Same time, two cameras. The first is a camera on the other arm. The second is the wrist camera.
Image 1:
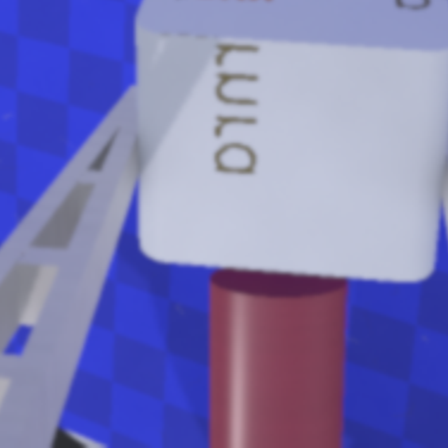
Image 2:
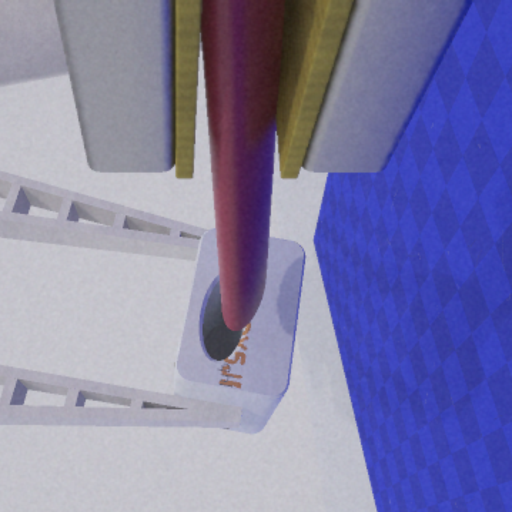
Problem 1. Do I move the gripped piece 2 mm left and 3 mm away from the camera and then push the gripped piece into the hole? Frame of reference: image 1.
Not yet. That move goes the wrong way. Tilt the gripped piece's tail end 7 degrees away from the camera, pivoting on its tip. Twist it 4 degrees counterclockwise, as seen from its tail end. Move the gripped piece 2 mm left and 3 mm towards the camera. Then slide it straight in.
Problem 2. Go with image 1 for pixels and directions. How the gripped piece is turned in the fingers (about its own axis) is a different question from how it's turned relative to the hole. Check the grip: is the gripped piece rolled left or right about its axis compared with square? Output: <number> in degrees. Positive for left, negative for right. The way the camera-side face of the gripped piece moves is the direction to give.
-15
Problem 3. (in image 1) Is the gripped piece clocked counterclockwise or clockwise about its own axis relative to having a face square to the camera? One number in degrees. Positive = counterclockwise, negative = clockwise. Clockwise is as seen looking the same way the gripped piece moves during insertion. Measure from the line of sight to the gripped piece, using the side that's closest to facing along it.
-1
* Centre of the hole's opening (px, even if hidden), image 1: (268, 226)
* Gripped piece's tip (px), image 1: (278, 279)
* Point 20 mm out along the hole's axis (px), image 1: (264, 332)
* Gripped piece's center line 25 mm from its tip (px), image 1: (276, 416)
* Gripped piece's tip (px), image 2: (244, 287)
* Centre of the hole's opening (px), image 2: (225, 315)
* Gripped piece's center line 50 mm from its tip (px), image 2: (244, 110)
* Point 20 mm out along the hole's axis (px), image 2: (233, 274)
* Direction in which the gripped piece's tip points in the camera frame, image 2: [0.11, 0.41, 0.91]
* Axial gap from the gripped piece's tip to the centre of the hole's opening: 12 mm
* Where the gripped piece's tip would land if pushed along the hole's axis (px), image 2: (238, 310)
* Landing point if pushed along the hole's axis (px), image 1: (281, 213)
